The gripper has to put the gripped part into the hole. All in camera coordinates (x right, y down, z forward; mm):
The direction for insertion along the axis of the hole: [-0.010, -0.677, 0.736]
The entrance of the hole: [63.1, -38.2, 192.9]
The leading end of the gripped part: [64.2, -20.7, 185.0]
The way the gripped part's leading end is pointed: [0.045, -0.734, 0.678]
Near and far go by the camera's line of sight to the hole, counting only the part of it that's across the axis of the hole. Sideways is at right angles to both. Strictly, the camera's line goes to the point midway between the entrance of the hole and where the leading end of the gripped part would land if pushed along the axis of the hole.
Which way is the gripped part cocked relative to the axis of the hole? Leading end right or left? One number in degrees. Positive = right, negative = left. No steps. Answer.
5
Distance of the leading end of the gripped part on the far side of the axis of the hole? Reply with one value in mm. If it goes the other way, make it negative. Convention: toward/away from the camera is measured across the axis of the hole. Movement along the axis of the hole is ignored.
7
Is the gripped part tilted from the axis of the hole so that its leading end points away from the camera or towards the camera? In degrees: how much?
towards, 2°
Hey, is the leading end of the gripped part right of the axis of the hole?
no
